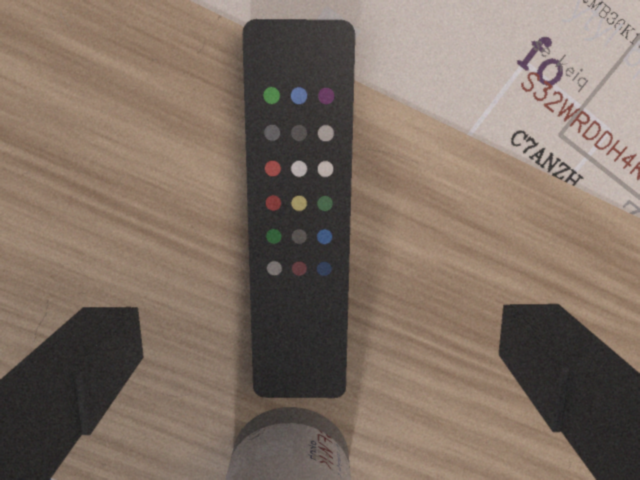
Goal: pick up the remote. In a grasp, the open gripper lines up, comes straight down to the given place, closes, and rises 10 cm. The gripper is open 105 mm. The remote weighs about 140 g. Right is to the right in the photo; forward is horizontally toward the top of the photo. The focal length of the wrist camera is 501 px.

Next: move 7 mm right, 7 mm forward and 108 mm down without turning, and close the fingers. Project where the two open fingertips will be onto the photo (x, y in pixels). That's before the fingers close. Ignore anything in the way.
(228, 222) and (440, 220)

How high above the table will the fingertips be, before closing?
7 mm

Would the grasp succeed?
Yes

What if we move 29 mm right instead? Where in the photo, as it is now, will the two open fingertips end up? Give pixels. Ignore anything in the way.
(240, 332) and (598, 329)

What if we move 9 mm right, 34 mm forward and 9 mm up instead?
(153, 228) and (559, 225)

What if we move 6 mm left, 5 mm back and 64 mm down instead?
(180, 274) and (431, 272)
